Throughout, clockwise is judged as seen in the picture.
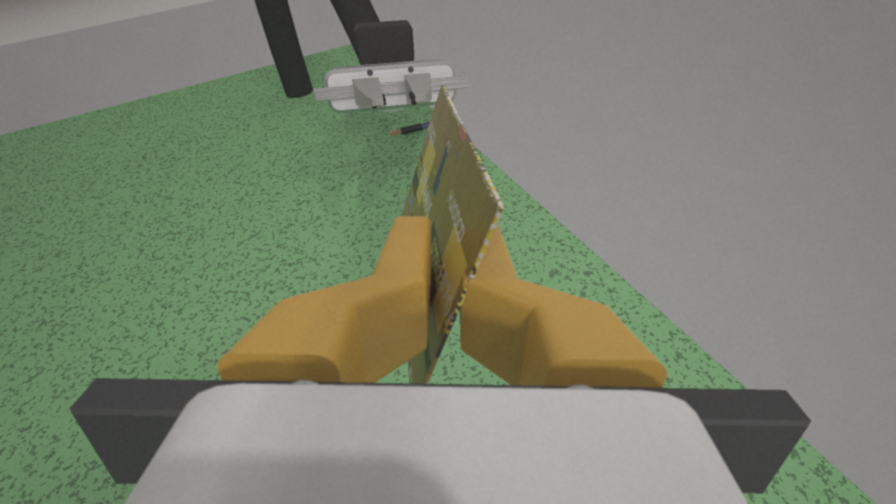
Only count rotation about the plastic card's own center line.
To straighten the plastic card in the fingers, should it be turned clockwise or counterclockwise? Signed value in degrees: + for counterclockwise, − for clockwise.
17.2
